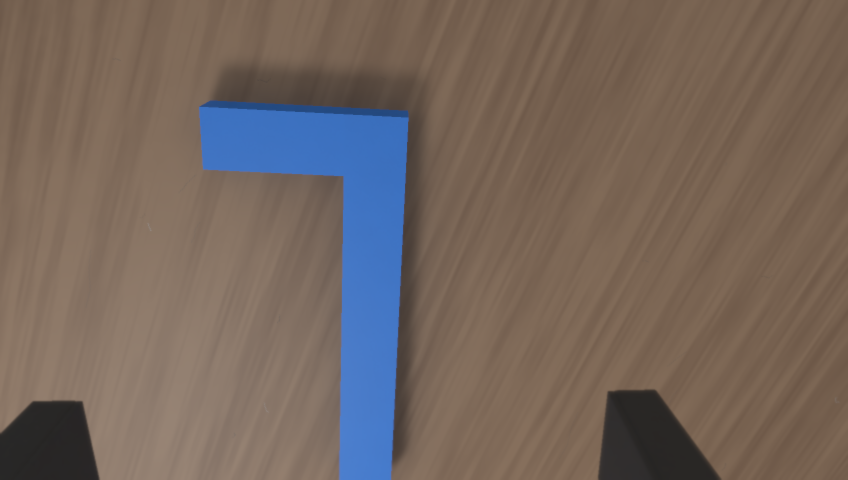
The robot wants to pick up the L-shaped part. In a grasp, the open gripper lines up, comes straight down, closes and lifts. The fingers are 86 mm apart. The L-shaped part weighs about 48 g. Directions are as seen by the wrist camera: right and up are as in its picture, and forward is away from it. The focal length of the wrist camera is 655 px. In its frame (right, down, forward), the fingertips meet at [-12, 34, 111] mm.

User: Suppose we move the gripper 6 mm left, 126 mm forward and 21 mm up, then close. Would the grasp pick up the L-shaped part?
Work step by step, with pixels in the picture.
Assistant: Open fingertips: [252, 276] and [490, 272]
Their height above the table: 7 mm
Way in: clear.
The fingers overlap it by 7 mm from their tips.
Width at the pads: 21 mm
Once gripped, the pads press on it head-on.
Weight: about 48 g
Center of mass: [350, 276], 8 mm horizontally from the middle of where it's gripped
The pads can hold that.
Answer: Yes.
